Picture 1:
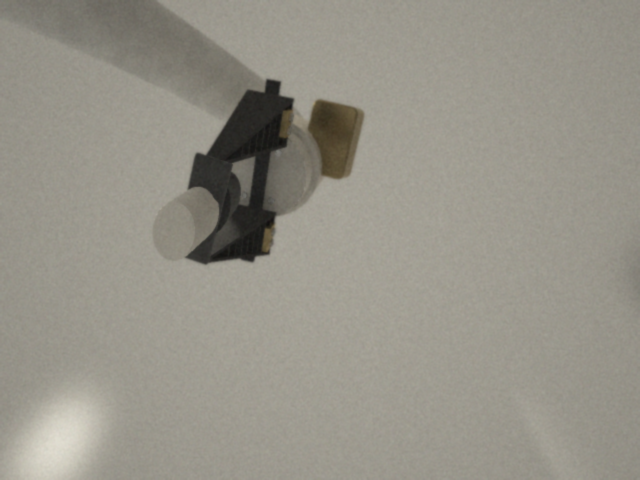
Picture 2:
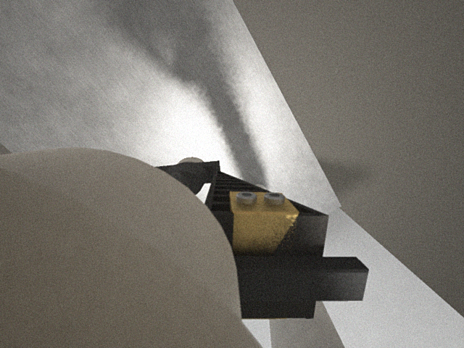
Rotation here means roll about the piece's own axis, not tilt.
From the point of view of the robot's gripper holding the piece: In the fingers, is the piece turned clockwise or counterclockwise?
counterclockwise

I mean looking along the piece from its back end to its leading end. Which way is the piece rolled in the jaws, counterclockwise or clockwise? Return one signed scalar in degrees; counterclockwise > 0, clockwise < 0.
7

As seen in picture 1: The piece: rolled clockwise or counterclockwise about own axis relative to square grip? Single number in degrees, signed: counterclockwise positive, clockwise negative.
-7

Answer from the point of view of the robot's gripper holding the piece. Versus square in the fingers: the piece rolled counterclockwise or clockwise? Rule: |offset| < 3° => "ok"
counterclockwise
